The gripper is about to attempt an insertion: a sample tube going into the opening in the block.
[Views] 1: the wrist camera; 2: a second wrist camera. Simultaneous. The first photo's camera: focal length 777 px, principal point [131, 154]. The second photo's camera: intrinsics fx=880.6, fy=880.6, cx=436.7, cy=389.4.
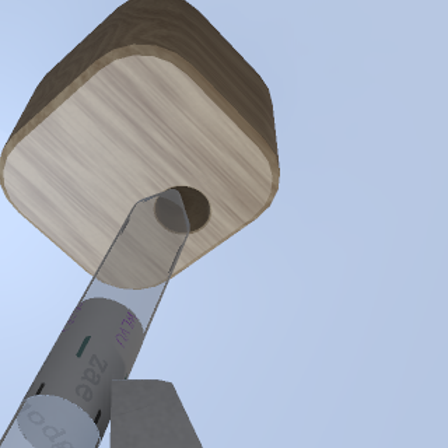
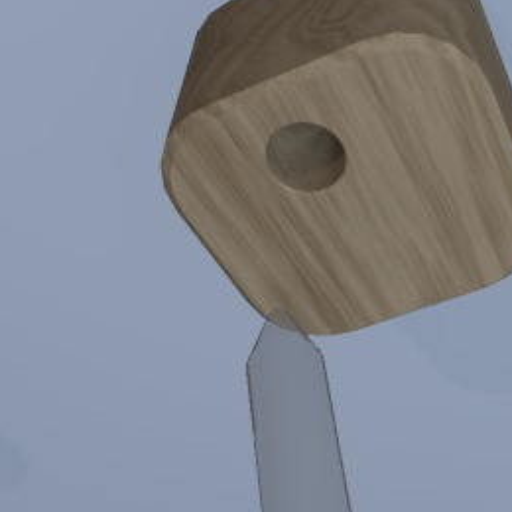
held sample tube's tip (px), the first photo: [173, 195]
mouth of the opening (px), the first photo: [182, 210]
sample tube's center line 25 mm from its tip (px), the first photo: [129, 283]
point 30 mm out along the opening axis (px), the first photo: [172, 310]
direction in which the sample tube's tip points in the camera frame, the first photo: [0.29, -0.46, 0.84]
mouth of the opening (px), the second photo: [305, 159]
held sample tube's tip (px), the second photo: [278, 314]
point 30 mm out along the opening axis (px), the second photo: [291, 310]
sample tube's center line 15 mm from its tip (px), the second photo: [290, 402]
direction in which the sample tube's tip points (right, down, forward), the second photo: [-0.21, -0.77, 0.60]
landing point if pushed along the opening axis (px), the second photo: [286, 236]
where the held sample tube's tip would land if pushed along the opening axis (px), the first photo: [179, 148]

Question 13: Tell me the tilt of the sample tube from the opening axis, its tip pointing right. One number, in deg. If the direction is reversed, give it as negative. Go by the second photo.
-10.4

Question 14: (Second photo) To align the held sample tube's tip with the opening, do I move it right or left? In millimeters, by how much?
1.5 mm right

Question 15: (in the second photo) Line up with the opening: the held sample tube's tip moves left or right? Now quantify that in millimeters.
1.5 mm right

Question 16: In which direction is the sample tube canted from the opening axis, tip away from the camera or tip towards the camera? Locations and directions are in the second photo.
towards

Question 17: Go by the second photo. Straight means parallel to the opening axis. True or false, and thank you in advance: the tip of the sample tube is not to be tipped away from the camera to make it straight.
False

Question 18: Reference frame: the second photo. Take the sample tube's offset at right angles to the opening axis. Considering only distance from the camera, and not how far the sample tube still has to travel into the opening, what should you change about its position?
Move it closer to the camera

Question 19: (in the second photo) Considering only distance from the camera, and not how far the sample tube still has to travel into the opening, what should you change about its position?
Move it closer to the camera
